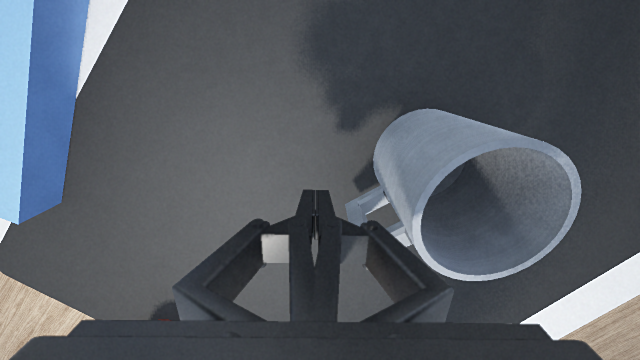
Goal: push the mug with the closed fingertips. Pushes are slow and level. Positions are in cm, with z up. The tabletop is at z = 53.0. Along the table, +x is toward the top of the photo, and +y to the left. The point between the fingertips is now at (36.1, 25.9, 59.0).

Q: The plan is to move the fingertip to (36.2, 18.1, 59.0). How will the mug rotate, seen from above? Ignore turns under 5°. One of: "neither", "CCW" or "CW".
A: neither

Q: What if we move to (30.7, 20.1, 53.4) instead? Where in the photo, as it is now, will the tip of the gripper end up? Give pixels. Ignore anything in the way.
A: (389, 228)

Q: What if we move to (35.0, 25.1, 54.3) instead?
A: (327, 183)

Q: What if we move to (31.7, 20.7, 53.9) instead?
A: (385, 222)
